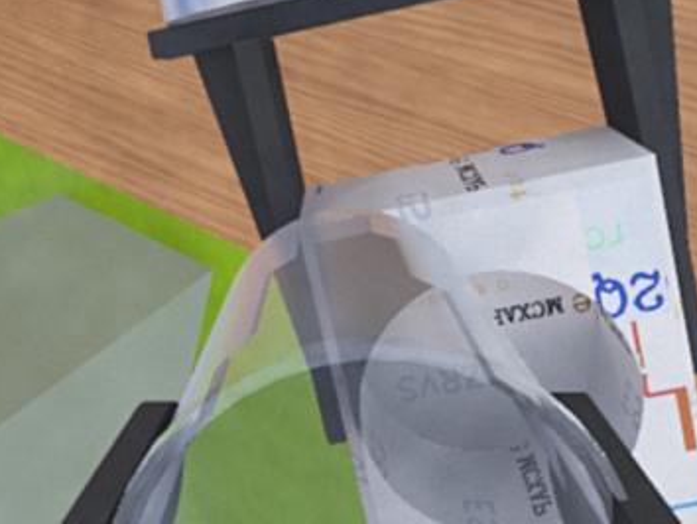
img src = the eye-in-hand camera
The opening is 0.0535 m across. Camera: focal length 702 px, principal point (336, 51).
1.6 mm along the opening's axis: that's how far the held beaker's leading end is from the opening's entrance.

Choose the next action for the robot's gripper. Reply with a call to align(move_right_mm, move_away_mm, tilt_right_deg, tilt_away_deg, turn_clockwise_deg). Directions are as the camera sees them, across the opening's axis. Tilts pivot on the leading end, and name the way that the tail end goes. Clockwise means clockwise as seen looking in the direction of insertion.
align(25.3, 20.1, -3, 2, 0)
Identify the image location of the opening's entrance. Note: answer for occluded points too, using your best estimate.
(501, 405)
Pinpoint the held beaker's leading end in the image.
(349, 333)
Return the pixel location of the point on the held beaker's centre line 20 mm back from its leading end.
(355, 394)
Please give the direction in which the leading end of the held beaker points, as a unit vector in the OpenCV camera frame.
[-0.03, -0.08, 1.00]
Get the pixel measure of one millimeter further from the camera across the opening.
5.0
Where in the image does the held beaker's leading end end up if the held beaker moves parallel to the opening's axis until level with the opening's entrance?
(349, 328)
